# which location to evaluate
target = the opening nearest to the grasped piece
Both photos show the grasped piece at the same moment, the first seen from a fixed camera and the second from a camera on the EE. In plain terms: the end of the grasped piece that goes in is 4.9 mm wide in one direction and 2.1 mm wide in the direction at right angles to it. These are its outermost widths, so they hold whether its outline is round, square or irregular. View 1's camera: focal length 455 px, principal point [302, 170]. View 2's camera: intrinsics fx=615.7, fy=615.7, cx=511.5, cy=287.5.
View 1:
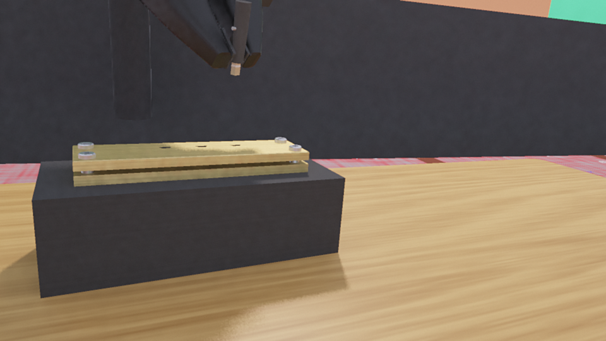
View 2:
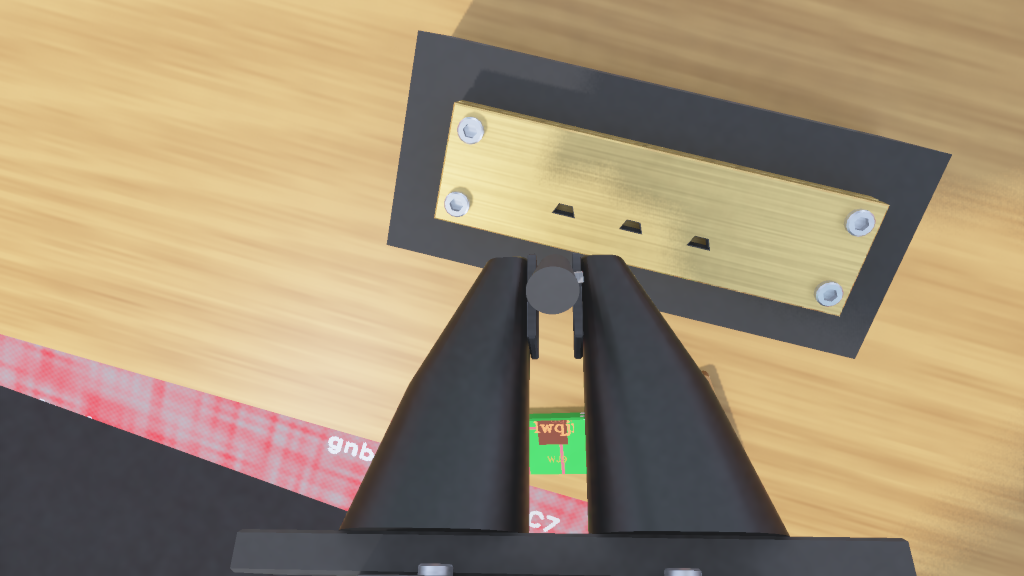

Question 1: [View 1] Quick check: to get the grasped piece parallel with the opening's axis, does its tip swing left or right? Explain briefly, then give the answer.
Tip at [235, 74]
30 mm back along its center line: [242, 12]
If it were straight, that would be at [237, 11]
The difference has a component of 4.9 px right
At about 2.11 px/mm, that's 4.9 / 2.11 = 2.3 mm
Its back end leans asin(2.3 / 30) = 4° that way, so its tip points left
Answer: right
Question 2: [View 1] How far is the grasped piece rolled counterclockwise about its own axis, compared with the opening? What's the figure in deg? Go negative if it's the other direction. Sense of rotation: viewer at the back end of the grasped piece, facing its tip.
20
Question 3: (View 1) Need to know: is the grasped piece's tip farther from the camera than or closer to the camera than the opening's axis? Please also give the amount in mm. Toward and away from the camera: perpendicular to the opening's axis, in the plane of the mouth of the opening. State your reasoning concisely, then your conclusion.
View 1: tip at [235, 74], opening at [235, 145]
View 2: tip at [555, 265], opening at [564, 210]
Let g be the gap along the axis, d the offset away from view 1's camera, and s the offset to the right in view 1
s ≈ -1.1 mm
In view 1 it looks 35.4 mm out along the axis: 0.98 g + 0.22 d = 35.4
In view 2 it looks 11.2 mm out along the axis: 0.23 g + 0.89 d - 0.39 s = 11.2
Solving: g = 35.5 mm, d = 2.9 mm
Answer: 2.9 mm farther
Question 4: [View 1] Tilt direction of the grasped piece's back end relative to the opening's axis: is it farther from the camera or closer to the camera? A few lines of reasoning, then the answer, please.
If it were straight, the grasped piece would be seen about 86° from end-on
It's seen about 75° from end-on
Its back end leans 86 - 75 = 11° closer to the camera, so its tip points farther from the camera
Answer: closer
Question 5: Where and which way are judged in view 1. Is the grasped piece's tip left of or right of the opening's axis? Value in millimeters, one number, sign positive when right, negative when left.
-1.1
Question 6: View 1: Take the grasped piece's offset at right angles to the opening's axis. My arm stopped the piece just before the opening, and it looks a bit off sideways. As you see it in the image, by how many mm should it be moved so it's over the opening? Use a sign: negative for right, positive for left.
-1.1 mm
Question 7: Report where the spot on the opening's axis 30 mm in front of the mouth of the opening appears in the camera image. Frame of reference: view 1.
[237, 86]
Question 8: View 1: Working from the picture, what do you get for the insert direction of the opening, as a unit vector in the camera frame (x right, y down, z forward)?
[-0.07, 0.96, 0.26]
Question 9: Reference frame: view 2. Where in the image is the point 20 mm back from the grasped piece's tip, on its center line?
[553, 277]
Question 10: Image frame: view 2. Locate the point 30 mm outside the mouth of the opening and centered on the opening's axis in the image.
[559, 242]
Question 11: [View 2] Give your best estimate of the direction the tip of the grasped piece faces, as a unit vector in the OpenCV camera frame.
[0.08, -0.14, 0.99]
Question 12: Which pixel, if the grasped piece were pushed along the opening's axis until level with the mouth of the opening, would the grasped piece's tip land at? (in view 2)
[561, 222]
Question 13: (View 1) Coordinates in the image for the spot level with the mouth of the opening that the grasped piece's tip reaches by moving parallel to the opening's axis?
[233, 144]
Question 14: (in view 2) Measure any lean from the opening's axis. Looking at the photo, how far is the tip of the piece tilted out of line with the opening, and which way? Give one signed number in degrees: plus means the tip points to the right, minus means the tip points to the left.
-2°
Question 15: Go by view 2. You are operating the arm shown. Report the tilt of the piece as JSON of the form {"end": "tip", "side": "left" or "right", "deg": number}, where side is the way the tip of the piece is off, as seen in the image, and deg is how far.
{"end": "tip", "side": "left", "deg": 2}
